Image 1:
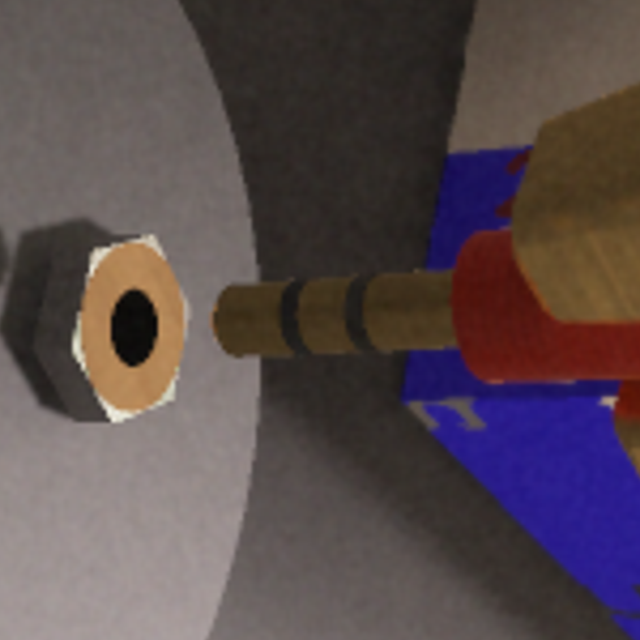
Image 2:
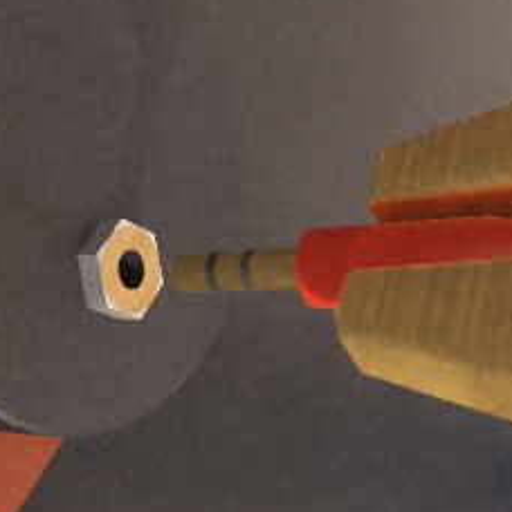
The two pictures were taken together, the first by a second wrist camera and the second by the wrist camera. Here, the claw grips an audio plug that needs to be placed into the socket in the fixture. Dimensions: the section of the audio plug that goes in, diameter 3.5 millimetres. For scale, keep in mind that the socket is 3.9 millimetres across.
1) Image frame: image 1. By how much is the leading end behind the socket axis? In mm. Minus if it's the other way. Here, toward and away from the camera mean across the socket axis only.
0.5
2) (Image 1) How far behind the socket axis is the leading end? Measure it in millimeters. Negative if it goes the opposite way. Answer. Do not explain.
0.5
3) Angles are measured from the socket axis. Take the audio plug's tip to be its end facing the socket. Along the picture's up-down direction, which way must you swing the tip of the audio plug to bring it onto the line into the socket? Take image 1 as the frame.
Upward
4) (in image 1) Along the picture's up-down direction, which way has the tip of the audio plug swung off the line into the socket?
Downward
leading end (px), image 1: (226, 321)
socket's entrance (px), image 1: (133, 327)
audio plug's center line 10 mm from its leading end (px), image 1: (408, 311)
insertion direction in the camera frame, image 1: [-0.82, 0.01, 0.58]
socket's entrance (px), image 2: (131, 269)
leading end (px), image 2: (177, 273)
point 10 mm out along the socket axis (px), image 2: (217, 265)
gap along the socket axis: 5.1 mm
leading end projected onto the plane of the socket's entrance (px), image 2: (134, 274)
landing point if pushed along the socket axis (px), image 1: (140, 319)
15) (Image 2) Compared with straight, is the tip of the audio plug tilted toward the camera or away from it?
The tip is tilted 3.4° toward the camera.
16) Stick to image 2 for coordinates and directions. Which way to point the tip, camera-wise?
Away from the camera.
